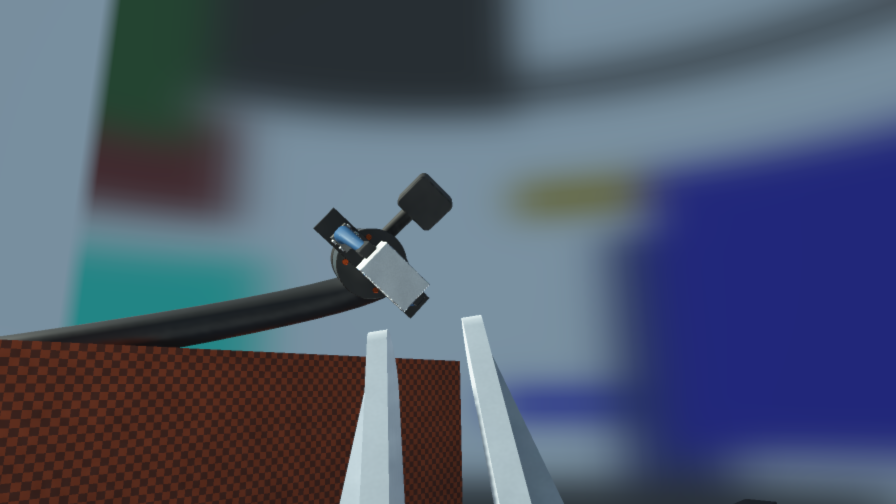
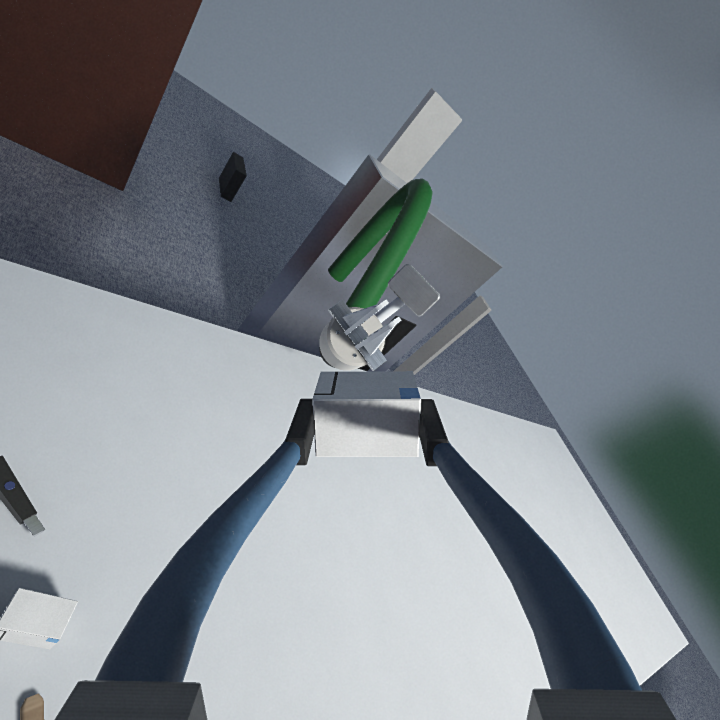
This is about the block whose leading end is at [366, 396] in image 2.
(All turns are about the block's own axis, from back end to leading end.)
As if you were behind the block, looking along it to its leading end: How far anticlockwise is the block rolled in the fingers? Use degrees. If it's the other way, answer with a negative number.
0.5

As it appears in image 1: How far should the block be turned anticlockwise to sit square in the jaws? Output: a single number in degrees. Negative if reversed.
0.5
